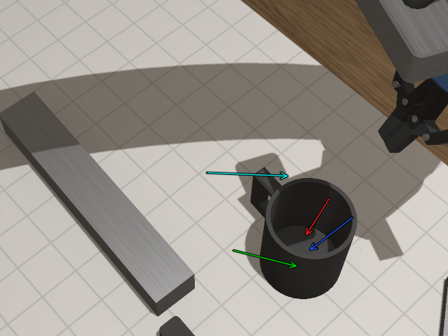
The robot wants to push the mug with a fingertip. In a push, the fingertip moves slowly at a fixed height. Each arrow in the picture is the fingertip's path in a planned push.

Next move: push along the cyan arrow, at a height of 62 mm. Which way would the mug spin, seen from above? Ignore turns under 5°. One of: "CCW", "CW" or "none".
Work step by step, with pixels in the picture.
The push goes from [207, 172] to [287, 176].
In the picture, it goes mostly right.
The center of mass is at [299, 237]. Projected to the push's height, it's at [303, 223].
The push's line passes above the center of mass.
Pushing right, above the center of mass, turns it clockwise.
Answer: CW
